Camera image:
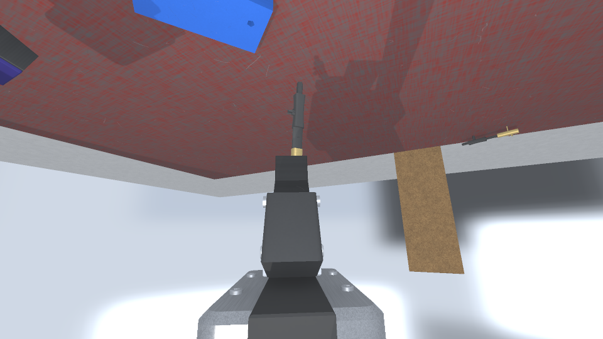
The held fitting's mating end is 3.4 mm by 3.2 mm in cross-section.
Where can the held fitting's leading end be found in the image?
(299, 83)

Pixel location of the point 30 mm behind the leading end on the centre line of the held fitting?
(297, 135)

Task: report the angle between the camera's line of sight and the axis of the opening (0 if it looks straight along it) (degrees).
43.2°

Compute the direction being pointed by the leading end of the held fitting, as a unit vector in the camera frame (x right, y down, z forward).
[0.04, -0.99, 0.16]

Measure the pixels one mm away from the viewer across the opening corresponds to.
1.6

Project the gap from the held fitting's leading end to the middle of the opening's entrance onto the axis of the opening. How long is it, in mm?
28.9 mm

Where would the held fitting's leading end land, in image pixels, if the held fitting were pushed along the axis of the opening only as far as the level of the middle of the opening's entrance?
(299, 40)

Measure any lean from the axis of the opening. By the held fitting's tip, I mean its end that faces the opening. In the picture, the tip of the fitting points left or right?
right

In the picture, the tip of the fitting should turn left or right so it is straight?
left

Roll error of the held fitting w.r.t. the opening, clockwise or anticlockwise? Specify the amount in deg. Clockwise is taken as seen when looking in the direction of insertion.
Hard to tell from this view: probably between 31.0° clockwise and 11.0° anticlockwise. A closer look or another angle would help.

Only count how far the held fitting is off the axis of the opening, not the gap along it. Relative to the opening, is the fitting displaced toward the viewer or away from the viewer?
Away from the viewer

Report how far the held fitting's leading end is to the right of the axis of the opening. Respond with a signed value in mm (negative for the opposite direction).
+26.9

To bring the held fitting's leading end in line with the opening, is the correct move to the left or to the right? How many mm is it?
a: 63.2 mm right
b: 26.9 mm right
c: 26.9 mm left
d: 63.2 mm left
c

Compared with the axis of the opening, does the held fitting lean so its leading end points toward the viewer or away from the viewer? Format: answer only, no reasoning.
toward
